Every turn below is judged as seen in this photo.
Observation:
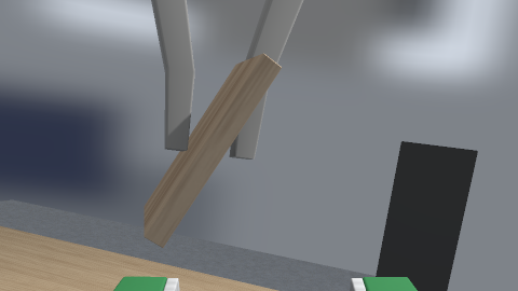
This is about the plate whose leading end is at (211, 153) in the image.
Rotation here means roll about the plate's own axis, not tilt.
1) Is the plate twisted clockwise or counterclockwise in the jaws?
clockwise

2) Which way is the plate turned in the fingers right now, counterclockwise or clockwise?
clockwise
